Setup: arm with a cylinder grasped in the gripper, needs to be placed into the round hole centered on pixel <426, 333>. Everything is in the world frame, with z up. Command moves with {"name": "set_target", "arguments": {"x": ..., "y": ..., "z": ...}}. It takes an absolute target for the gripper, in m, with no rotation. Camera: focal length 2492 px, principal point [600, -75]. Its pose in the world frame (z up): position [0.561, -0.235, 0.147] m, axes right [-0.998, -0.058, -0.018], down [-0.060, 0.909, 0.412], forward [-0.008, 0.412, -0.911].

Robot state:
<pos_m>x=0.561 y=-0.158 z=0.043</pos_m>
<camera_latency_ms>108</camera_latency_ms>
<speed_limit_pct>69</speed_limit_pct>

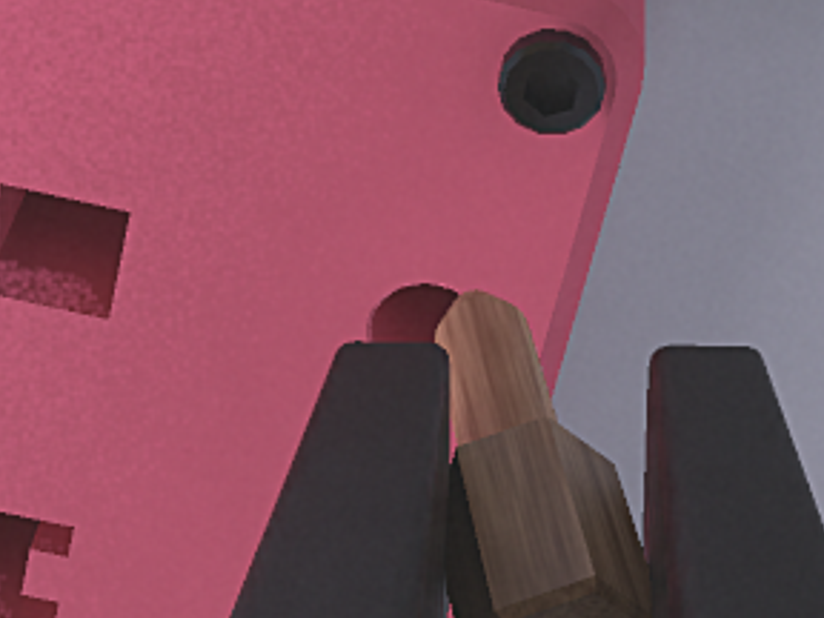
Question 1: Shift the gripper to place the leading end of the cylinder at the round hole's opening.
{"name": "set_target", "arguments": {"x": 0.564, "y": -0.150, "z": 0.033}}

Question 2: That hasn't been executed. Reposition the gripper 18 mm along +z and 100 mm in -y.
{"name": "set_target", "arguments": {"x": 0.561, "y": -0.258, "z": 0.061}}

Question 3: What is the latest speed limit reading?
69%
